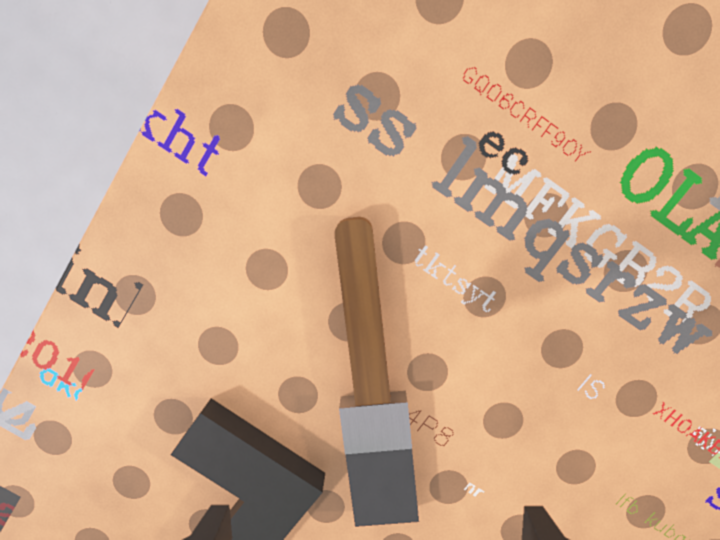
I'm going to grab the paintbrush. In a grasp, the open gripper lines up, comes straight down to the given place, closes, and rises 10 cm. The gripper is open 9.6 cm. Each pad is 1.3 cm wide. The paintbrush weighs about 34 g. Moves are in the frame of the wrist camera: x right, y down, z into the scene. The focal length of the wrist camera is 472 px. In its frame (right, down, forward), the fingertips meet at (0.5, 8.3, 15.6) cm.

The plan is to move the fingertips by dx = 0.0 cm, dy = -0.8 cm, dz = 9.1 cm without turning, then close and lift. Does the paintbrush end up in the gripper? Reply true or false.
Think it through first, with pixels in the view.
Open fingertips: (278, 413) and (462, 413)
Their height above the table: 0.6 cm
Way in: clear.
The fingers overlap it by 0.7 cm from their tips.
Width at the pads: 3.5 cm
Once gripped, the pads press on it head-on.
Weight: about 34 g
Center of mass: (373, 398), 0.8 cm horizontally from the middle of where it's gripped
The pads can hold that.
Answer: true

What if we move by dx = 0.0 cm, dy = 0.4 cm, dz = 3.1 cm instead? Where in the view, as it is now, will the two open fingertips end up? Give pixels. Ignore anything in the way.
(252, 490) and (495, 490)

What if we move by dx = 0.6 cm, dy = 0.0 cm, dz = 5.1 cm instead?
(275, 460) and (495, 460)

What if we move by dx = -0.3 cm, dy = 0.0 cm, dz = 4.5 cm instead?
(253, 466) and (479, 466)

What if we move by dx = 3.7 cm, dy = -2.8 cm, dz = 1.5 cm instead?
(344, 422) and (612, 422)

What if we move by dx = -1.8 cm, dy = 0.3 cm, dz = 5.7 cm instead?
(225, 460) and (438, 460)

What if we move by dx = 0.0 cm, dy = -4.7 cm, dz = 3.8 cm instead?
(256, 360) and (490, 358)
